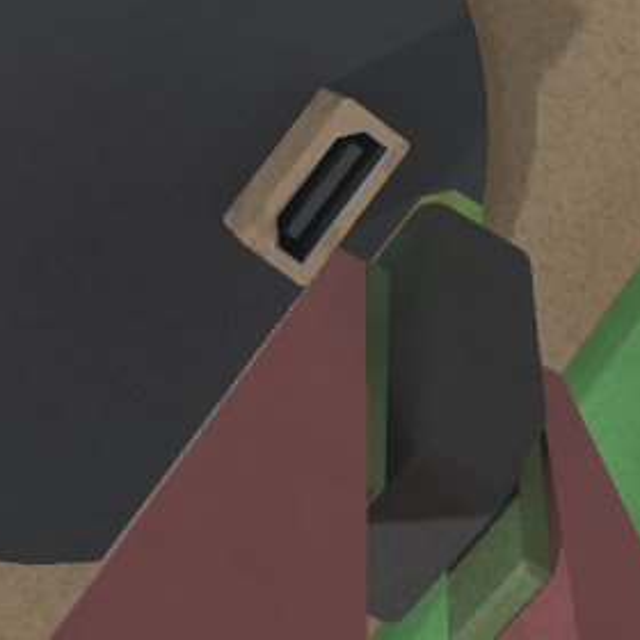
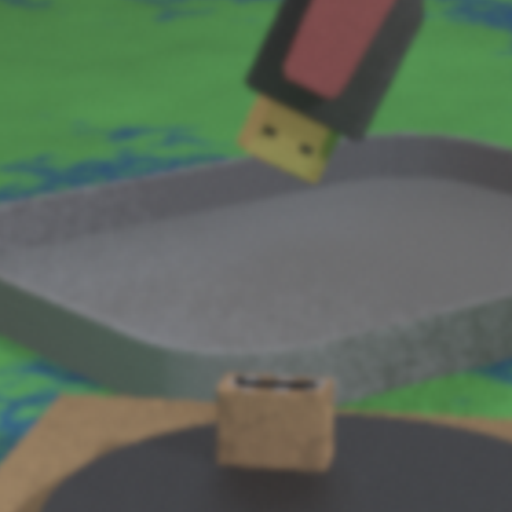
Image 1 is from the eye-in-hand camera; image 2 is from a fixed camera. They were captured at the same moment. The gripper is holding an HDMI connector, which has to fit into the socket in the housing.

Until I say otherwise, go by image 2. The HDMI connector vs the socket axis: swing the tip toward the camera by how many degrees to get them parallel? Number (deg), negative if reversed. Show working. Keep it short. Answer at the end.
If it were straight, the HDMI connector would be seen about 77° from end-on
It's seen about 77° from end-on
Its rear end leans 77 - 77 = 0°
Final answer: 0

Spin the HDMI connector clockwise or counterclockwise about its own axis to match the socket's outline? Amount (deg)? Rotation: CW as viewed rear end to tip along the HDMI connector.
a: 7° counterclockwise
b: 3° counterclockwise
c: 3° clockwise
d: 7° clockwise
d

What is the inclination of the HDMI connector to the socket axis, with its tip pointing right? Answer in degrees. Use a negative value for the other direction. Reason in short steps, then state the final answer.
Tip at (276, 163)
10 mm back along its center line: (306, 103)
If it were straight, that would be at (276, 96)
The difference has a component of 29.3 px right
At about 6.62 px/mm, that's 29.3 / 6.62 = 4.4 mm
Its rear end leans asin(4.4 / 10) = 26° that way, so its tip points left
Final answer: -26
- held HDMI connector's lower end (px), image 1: (409, 251)
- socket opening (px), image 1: (326, 191)
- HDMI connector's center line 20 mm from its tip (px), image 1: (409, 403)
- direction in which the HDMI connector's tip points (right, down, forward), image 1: [-0.01, -0.41, 0.91]
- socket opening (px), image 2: (275, 384)
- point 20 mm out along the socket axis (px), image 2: (276, 264)
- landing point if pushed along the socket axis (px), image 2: (275, 384)
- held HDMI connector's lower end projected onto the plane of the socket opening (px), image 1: (326, 191)
